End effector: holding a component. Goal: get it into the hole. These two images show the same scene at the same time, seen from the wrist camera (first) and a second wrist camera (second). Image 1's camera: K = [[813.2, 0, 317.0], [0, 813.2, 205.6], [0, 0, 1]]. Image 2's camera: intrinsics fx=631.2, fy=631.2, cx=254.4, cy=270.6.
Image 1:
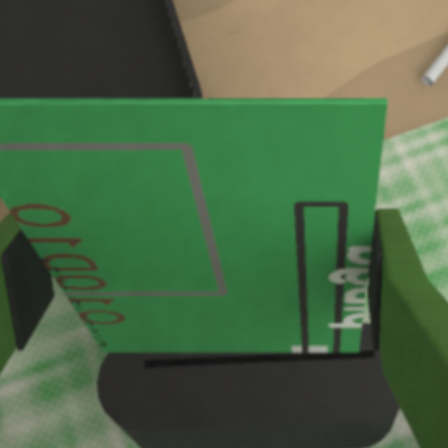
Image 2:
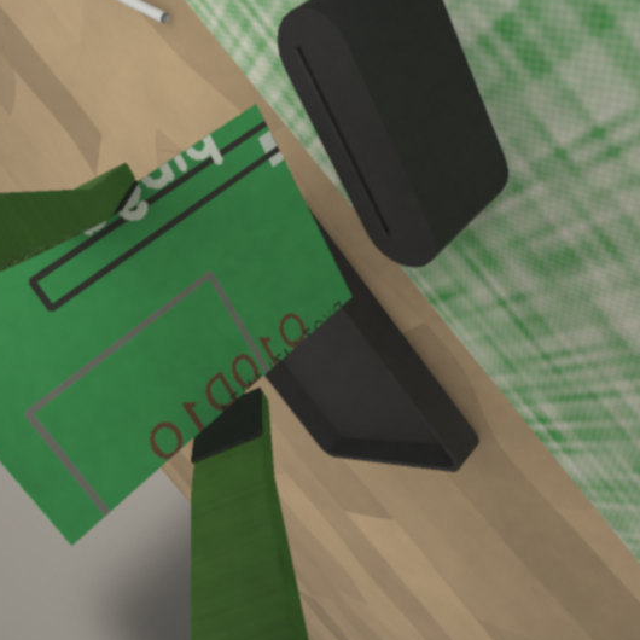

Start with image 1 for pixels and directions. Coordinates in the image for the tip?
[231, 350]
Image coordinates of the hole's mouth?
[259, 357]
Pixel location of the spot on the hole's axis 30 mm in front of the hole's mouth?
[249, 316]
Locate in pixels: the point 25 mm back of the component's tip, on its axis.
[218, 303]
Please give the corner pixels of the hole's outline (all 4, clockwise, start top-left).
[146, 359], [370, 349], [371, 356], [146, 366]
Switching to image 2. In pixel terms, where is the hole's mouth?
[344, 146]
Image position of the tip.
[306, 206]
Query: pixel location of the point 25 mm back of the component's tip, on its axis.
[230, 265]
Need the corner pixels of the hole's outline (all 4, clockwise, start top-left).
[295, 51], [300, 49], [389, 233], [384, 233]
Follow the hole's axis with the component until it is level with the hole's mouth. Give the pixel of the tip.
[364, 159]
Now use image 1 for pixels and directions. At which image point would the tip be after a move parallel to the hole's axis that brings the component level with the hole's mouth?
[240, 378]
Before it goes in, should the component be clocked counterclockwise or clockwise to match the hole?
counterclockwise
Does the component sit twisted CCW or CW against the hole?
It sits twisted 3° CW.
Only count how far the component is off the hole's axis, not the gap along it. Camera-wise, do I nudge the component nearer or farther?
farther
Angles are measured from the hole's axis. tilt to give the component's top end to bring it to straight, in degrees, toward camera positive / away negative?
+3°
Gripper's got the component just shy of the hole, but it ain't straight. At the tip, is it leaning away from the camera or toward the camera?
Toward
